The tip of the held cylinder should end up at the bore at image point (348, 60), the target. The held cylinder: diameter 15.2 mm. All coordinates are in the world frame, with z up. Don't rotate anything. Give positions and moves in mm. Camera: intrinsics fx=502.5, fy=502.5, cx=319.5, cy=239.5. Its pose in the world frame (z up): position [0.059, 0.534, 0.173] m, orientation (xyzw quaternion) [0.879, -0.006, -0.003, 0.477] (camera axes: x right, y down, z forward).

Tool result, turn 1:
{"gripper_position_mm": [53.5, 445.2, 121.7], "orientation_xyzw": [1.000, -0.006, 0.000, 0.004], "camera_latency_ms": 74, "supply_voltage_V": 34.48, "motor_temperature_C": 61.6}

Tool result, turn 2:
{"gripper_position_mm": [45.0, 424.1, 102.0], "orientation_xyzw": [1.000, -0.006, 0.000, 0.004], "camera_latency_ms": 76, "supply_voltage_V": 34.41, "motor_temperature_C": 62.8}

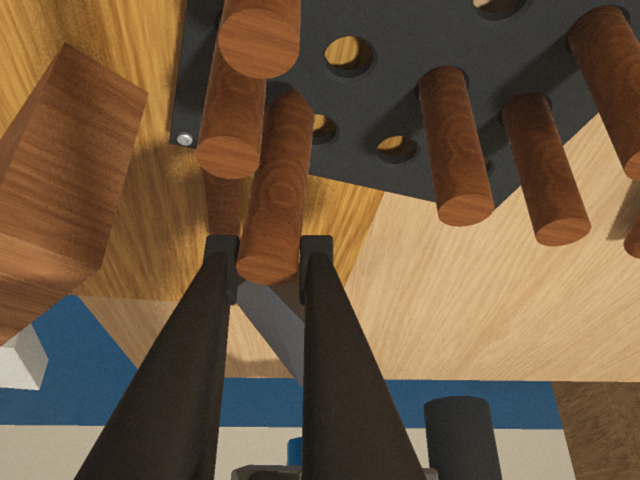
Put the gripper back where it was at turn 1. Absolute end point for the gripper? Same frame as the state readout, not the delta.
[53.5, 445.2, 121.7]
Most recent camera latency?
76 ms
